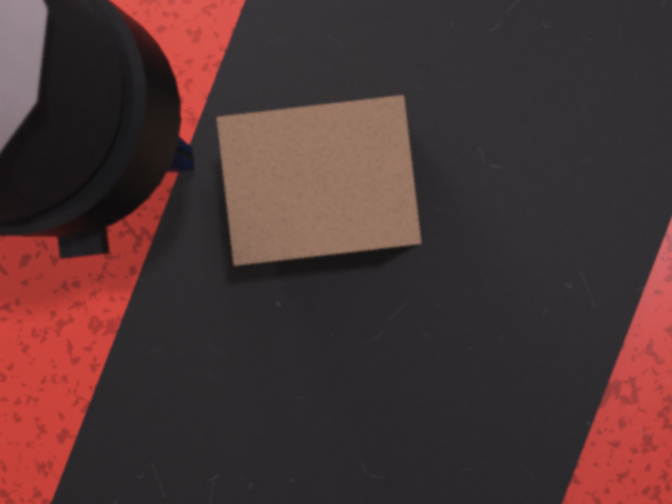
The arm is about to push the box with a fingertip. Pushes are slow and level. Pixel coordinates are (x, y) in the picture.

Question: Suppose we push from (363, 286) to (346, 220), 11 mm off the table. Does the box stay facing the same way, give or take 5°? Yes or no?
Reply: Yes

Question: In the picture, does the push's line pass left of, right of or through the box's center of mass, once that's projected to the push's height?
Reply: Through it

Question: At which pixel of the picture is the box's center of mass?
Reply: (330, 187)

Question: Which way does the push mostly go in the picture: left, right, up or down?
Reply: up
